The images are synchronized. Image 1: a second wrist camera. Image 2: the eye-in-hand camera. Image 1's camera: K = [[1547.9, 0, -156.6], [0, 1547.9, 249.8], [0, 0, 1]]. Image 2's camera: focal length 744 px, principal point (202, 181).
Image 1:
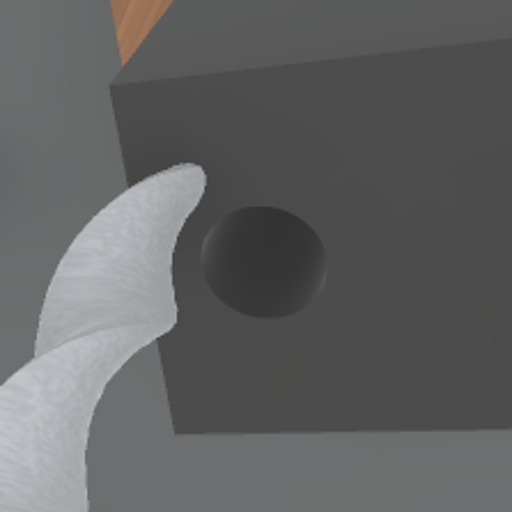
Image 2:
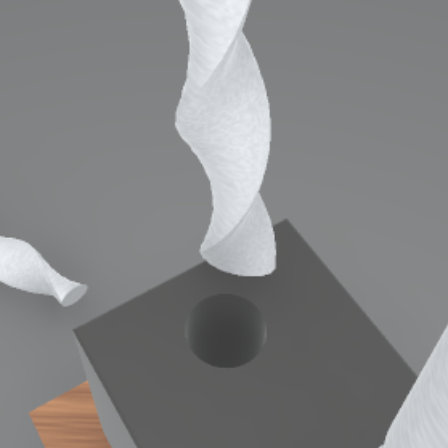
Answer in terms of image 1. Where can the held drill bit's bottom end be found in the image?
(163, 204)

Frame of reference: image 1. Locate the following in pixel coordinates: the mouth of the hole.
(263, 263)

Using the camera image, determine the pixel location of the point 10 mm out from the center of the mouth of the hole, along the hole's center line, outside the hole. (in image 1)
(247, 304)

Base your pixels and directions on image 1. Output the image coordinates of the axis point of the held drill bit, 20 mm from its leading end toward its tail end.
(113, 301)

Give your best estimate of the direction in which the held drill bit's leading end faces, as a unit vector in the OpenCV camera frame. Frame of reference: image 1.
[0.40, -0.49, 0.78]

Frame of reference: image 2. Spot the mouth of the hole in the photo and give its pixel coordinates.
(225, 329)

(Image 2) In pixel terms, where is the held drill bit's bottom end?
(238, 260)

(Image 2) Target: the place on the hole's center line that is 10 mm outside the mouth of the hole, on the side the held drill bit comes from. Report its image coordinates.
(227, 299)

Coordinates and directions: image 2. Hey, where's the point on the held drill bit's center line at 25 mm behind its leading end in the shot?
(228, 168)

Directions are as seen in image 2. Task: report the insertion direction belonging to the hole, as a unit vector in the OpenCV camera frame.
[0.00, 0.61, 0.79]

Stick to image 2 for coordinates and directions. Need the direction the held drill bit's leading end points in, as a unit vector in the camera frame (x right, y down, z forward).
[0.10, 0.60, 0.79]

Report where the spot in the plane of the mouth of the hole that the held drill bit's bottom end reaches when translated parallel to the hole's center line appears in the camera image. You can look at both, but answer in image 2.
(238, 265)

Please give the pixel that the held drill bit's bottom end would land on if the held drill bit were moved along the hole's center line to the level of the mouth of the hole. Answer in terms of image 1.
(166, 198)

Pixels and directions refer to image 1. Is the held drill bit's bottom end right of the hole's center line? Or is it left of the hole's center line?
Left

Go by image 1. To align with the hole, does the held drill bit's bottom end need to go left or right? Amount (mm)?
11.9 mm right

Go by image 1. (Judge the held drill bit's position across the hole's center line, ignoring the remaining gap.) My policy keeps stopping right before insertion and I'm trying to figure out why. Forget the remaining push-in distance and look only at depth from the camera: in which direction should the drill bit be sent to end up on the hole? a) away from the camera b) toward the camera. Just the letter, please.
a

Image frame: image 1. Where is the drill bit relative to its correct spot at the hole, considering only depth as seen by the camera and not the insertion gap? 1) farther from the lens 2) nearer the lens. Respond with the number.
2

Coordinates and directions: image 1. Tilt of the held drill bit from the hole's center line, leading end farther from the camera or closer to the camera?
Closer

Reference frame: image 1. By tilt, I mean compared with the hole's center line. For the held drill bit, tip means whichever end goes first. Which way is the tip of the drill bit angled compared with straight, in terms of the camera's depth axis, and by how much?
Toward the camera, 6°
